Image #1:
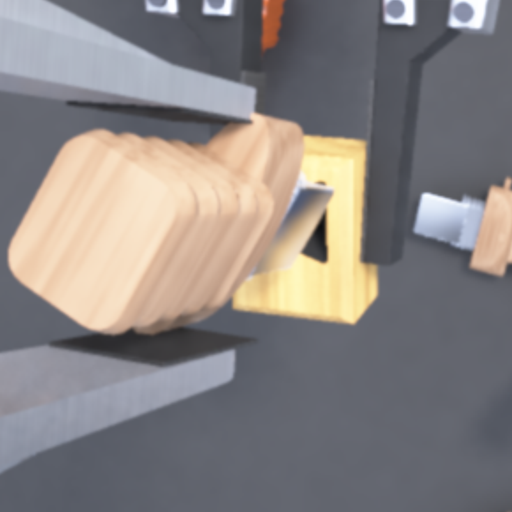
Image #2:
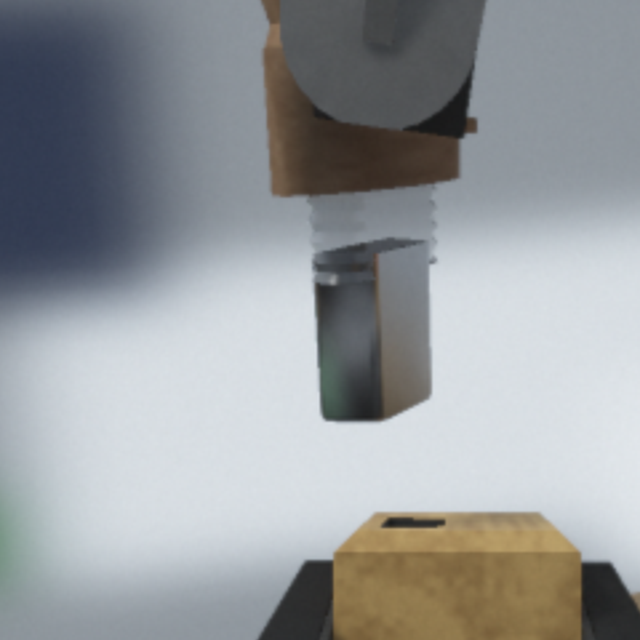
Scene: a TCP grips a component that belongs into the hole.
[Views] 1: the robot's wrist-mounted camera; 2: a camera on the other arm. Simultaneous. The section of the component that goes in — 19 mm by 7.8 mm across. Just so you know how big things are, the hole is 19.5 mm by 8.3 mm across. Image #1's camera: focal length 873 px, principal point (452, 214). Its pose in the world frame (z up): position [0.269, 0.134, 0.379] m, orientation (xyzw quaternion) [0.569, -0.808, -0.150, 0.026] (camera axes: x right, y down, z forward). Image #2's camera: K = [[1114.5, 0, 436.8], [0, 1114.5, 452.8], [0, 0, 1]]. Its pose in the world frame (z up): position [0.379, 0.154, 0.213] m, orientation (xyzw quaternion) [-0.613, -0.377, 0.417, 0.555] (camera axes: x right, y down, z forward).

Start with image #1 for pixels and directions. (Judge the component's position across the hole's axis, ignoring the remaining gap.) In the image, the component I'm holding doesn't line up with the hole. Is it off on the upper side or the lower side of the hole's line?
upper
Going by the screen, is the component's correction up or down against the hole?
The correction is down on the screen.
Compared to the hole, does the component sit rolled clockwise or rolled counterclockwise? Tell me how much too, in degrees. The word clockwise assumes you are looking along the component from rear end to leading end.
Clockwise, 26°
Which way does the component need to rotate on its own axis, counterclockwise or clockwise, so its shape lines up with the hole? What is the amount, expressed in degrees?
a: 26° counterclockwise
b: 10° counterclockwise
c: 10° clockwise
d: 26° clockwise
a
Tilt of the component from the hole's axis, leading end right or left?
Left
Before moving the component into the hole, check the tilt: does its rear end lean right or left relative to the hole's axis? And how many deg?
Right, 2°
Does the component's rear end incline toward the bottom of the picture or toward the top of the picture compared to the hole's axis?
Up
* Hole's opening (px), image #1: (309, 221)
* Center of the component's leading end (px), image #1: (298, 219)
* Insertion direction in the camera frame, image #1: [0.22, -0.29, 0.93]
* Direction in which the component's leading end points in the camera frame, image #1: [0.19, -0.02, 0.98]
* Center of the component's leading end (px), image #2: (383, 407)
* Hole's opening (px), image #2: (414, 522)
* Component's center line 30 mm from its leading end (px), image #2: (374, 169)
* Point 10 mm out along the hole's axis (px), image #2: (414, 448)
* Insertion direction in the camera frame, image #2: [0.00, 1.00, 0.01]
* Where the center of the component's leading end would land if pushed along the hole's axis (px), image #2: (383, 525)
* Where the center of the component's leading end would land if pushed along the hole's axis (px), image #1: (325, 199)
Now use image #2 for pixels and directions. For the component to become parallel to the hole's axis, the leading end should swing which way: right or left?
Left
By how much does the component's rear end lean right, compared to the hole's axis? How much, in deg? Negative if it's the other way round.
-2
